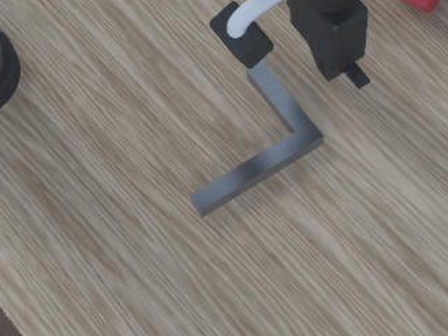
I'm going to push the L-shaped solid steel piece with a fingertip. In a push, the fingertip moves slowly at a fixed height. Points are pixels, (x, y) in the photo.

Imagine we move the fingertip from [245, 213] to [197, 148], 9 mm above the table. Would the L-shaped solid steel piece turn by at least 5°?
Yes.
